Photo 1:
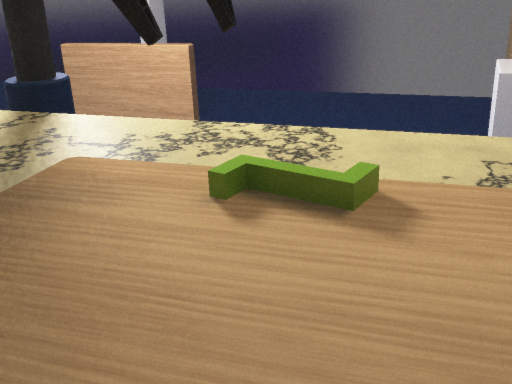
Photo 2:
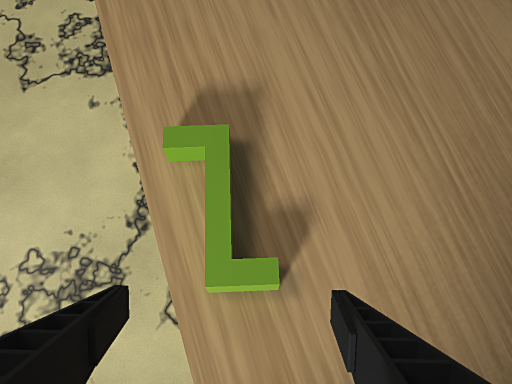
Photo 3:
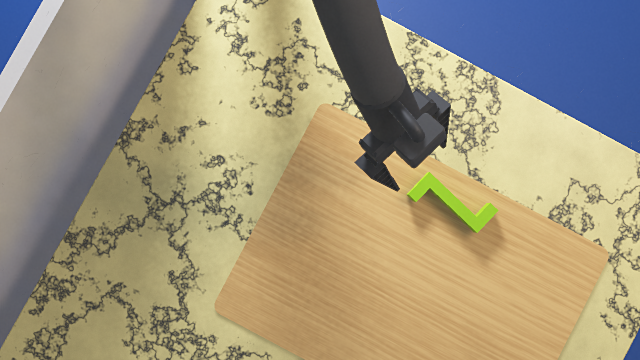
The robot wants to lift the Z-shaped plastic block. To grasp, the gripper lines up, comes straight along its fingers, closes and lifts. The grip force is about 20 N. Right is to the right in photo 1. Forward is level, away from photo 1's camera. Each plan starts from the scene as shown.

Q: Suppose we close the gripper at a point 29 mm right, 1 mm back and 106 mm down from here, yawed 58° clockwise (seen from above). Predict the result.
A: It slips out as the fingers close.

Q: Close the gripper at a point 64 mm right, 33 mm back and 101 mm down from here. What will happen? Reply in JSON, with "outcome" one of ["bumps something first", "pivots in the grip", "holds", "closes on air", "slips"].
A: {"outcome": "holds"}

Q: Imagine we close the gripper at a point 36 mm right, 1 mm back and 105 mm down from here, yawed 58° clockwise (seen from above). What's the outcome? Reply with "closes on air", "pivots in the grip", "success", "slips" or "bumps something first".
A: slips
